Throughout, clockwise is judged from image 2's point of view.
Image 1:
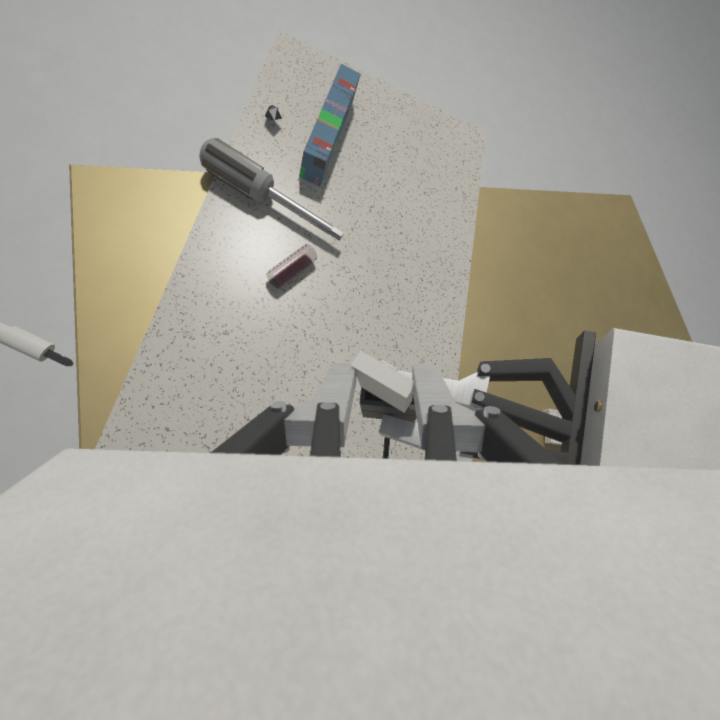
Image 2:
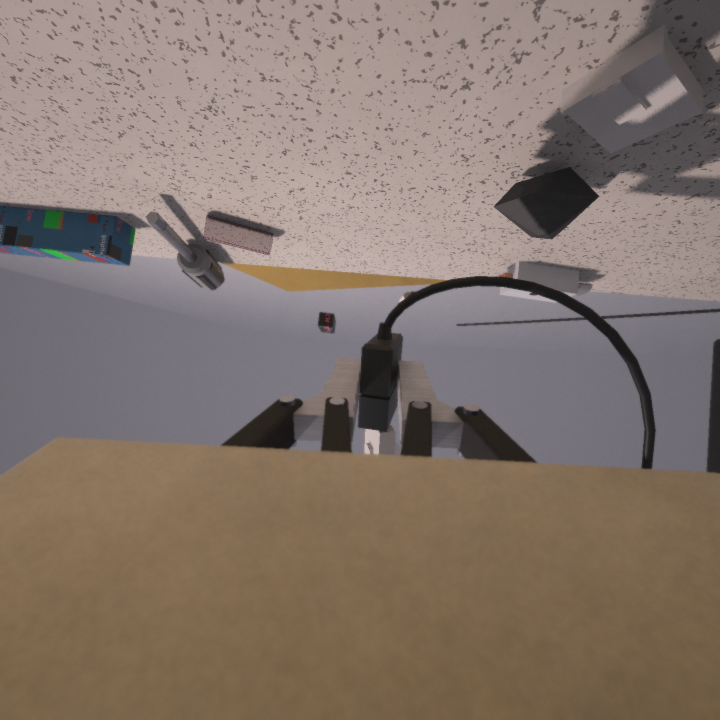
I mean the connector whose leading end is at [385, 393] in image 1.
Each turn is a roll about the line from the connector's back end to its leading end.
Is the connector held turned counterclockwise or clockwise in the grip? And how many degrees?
counterclockwise, 31 degrees

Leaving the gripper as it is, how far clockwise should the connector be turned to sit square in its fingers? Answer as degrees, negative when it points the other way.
31
